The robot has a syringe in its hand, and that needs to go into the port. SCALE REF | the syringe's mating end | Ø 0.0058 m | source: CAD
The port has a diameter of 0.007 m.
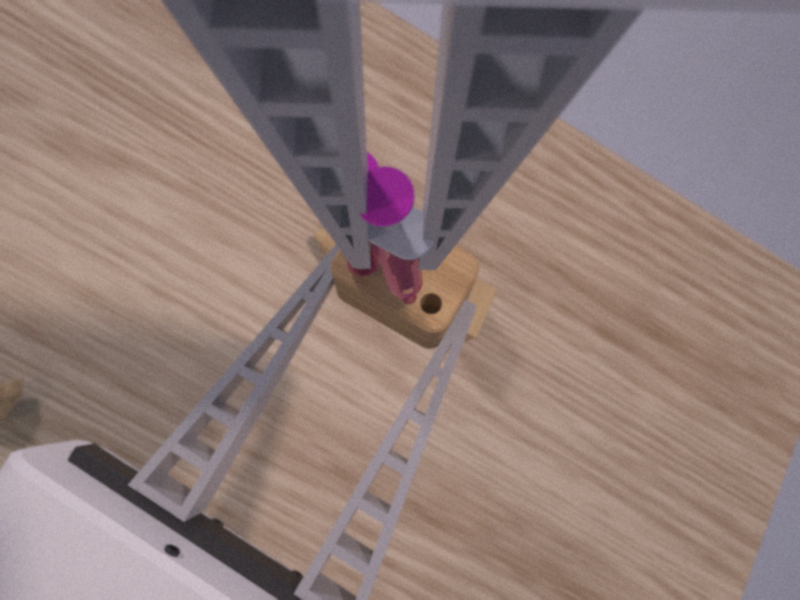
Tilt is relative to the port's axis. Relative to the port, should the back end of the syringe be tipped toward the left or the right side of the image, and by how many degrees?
Toward the right side, 4.9 degrees
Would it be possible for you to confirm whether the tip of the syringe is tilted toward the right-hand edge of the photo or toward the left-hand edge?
It is tilted toward the right-hand edge.
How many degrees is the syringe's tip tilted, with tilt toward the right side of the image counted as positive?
4.9°
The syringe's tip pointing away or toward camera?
away
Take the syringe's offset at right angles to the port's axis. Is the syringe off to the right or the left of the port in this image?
The left
